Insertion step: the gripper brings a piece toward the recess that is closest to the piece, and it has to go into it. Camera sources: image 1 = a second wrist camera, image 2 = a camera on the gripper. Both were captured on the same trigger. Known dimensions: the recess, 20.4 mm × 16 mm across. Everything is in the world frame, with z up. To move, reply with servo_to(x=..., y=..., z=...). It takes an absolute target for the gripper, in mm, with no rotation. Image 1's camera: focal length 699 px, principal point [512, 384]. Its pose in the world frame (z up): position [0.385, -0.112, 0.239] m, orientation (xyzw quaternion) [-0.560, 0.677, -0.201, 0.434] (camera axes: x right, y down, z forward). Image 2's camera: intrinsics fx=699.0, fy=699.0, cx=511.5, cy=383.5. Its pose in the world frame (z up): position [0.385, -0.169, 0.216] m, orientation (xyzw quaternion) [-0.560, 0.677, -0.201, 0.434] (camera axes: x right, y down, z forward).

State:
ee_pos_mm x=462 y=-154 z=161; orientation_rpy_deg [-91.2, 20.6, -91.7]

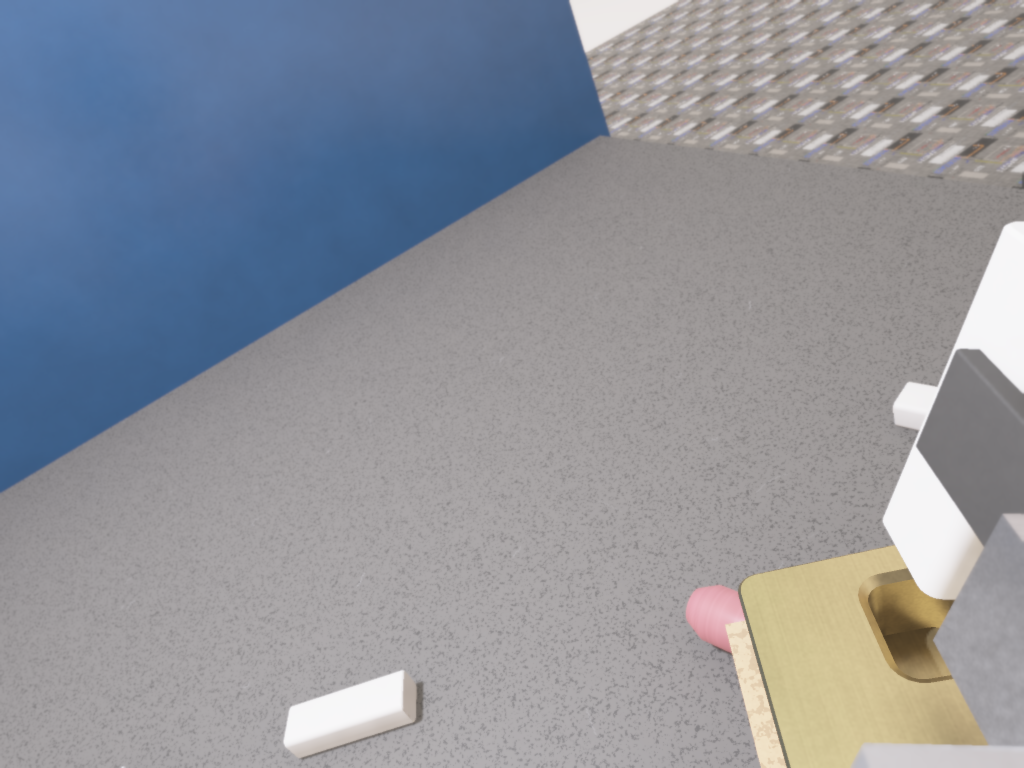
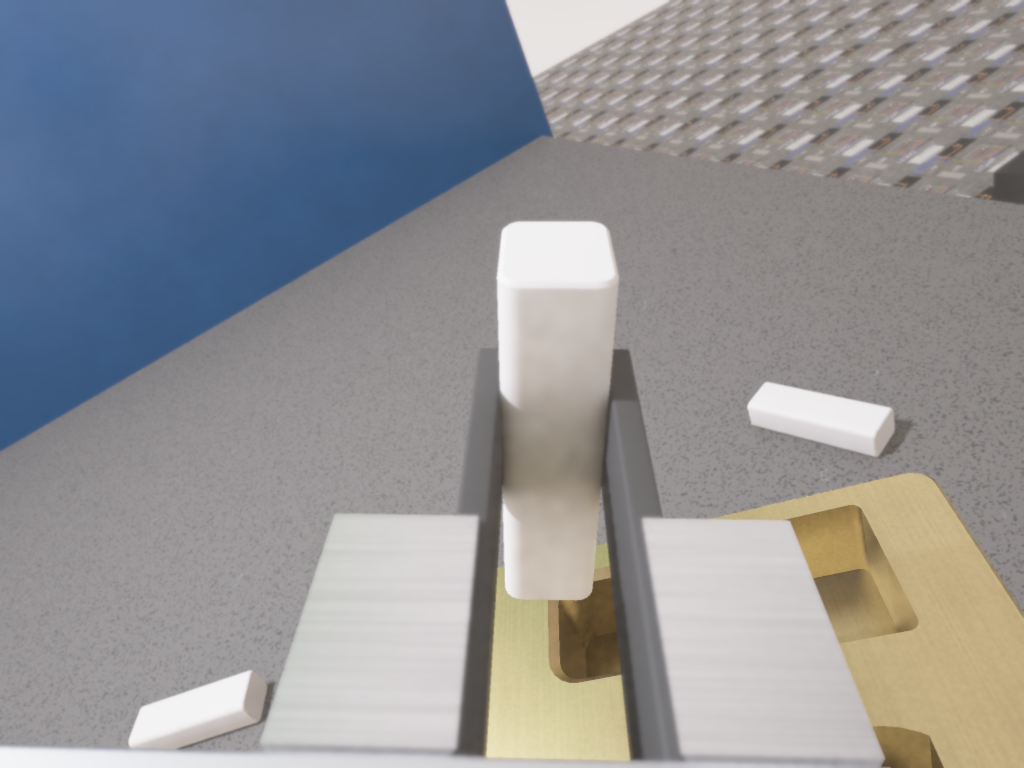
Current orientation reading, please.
[-91.2, 20.6, -91.7]
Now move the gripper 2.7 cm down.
servo_to(x=462, y=-154, z=134)
